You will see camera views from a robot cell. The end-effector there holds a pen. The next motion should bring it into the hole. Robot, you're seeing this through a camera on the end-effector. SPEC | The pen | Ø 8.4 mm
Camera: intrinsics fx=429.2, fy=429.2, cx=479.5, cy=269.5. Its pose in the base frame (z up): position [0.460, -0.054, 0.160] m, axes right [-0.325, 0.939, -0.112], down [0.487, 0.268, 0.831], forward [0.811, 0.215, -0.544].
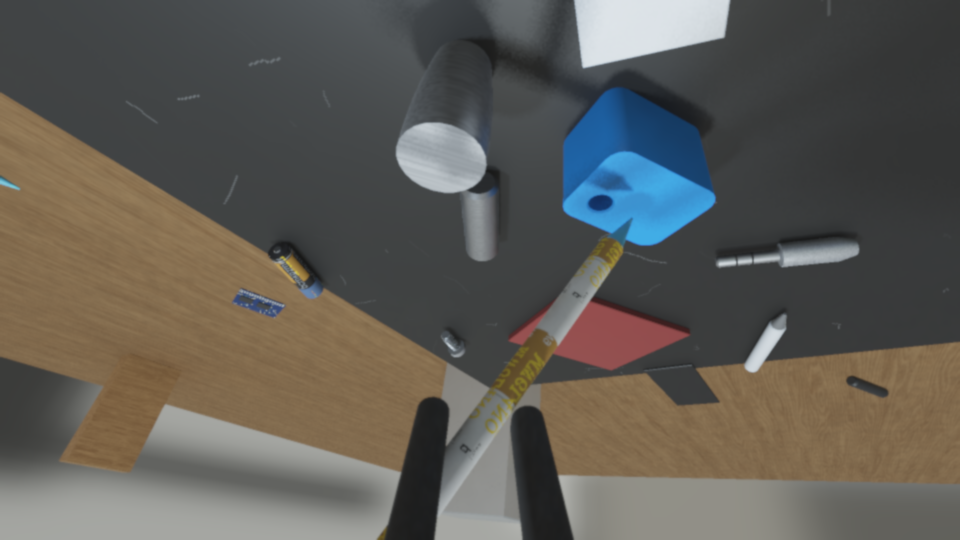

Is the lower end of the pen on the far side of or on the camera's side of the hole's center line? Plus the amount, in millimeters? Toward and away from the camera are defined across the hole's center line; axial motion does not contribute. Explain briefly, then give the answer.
Leading end at [632, 218], hole at [600, 204]
Gap along the axis ≈ 11.9 mm
Pushed straight in, it lands at [629, 194]
Its miss has a component of 6.5 px towards the camera
Scale that way ≈ 1.79 px/mm
Offset = 6.5 / 1.79 = 3.6 mm
=> camera's side, 3.6 mm
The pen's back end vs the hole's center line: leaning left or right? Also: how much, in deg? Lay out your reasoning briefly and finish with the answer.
Leading end at [632, 218]
50 mm back along its center line: [560, 317]
If it were straight, that would be at [645, 348]
The difference has a component of 81.8 px left
At about 3.45 px/mm, that's 81.8 / 3.45 = 23.7 mm
Its back end leans asin(23.7 / 50) = 28° that way, so its leading end points right
=> left, 28 degrees
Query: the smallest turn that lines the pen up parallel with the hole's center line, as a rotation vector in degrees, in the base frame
[-29, -8, 0]
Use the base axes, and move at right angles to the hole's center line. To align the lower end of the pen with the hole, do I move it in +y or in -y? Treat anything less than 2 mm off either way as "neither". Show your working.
Move right ≈ -10.7 mm, along [-0.60, 0.80, 0.00]
Move away from the camera ≈ 3.7 mm, along [0.80, 0.60, 0.00]
y: -10.7 × 0.8 + 3.7 × 0.6 = -6.3 mm
=> -y
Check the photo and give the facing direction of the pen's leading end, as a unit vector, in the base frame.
[-0.14, 0.49, -0.86]
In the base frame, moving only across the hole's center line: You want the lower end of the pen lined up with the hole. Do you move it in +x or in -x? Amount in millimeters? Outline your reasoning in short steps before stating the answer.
Move right ≈ -10.7 mm, along [-0.60, 0.80, 0.00]
Move away from the camera ≈ 3.7 mm, along [0.80, 0.60, 0.00]
x: -10.7 × -0.6 + 3.7 × 0.8 = 9.4 mm
=> +x, 9.4 mm
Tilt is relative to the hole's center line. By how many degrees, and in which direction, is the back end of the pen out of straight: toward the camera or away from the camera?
12°, toward the camera
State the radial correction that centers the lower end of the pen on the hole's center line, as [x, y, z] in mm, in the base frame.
[9.3, -6.4, 0.0]
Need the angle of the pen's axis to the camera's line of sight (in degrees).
45 degrees
